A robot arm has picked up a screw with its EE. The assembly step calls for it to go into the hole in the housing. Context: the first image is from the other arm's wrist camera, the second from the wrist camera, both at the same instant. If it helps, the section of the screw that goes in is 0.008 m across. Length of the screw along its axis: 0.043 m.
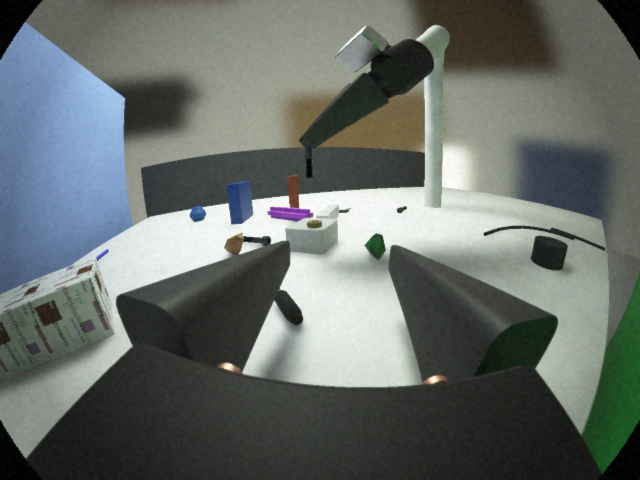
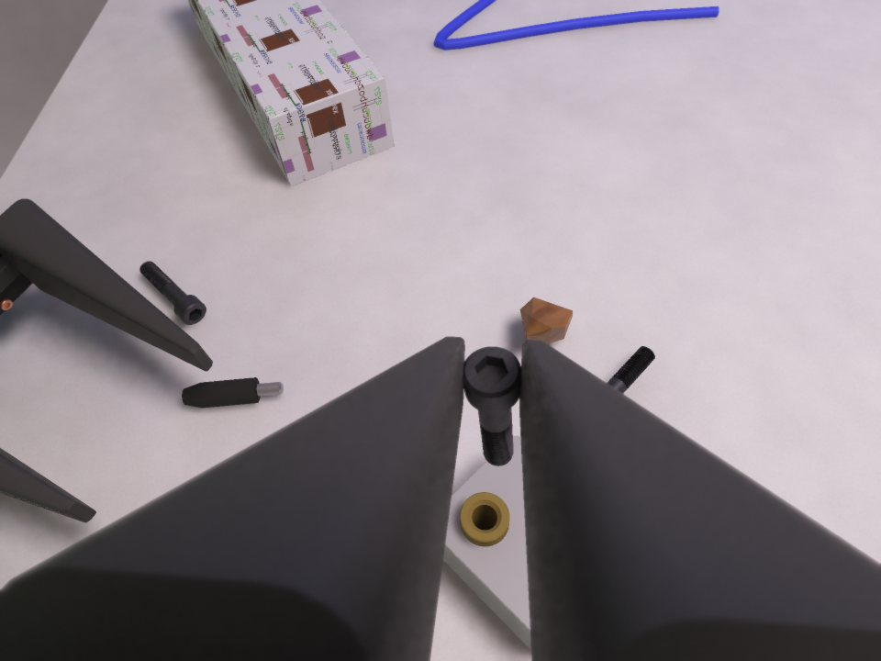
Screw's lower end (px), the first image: (309, 177)
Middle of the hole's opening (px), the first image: (314, 221)
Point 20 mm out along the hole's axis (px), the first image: (313, 203)
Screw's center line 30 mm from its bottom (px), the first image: (308, 150)
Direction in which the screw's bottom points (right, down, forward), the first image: [0.03, 0.94, 0.35]
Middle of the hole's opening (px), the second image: (484, 516)
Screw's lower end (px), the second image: (498, 452)
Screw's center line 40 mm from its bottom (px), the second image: (492, 377)
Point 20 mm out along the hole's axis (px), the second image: (485, 495)
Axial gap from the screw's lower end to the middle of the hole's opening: 48.3 mm
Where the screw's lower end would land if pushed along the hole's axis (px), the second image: (494, 511)
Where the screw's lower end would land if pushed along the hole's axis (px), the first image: (312, 221)
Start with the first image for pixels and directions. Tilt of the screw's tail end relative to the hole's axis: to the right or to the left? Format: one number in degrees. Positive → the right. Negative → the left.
1
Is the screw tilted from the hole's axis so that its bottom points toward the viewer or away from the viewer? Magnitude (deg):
Away, 3 degrees
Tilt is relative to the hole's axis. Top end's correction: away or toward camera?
away
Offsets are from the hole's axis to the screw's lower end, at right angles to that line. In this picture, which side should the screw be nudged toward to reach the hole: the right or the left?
It should be nudged toward the right.
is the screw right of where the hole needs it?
no
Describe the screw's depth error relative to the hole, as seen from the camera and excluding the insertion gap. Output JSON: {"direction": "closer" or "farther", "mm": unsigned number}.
{"direction": "farther", "mm": 2.4}
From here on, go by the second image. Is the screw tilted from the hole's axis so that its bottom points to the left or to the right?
Right
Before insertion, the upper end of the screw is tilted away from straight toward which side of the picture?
Left
